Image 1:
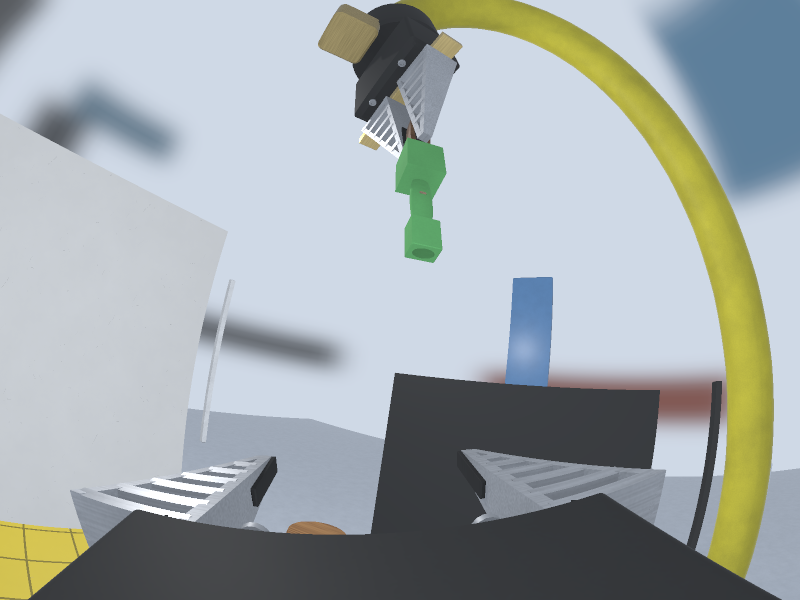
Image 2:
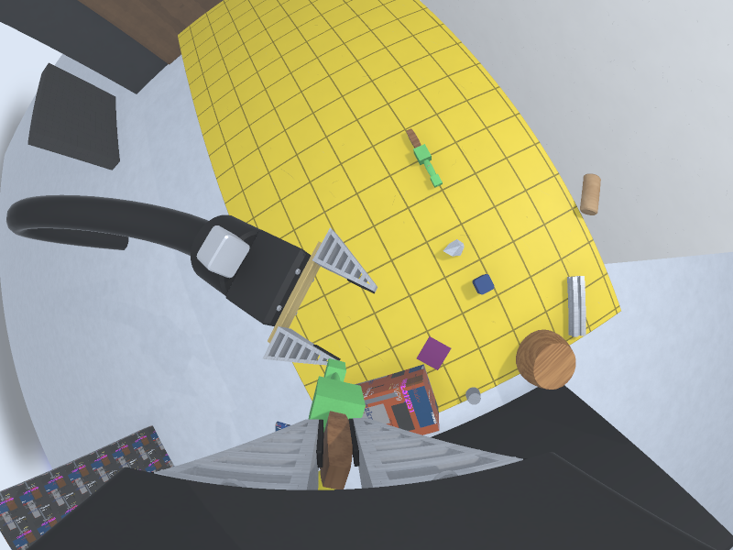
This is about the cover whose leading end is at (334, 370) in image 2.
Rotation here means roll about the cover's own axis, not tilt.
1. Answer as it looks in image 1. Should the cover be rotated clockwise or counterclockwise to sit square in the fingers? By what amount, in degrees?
Clockwise, 16°
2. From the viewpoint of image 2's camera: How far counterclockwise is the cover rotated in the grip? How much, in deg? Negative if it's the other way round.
-16
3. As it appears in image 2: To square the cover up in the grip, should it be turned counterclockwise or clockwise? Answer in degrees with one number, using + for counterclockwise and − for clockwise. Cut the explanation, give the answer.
16
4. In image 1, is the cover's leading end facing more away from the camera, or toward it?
Toward
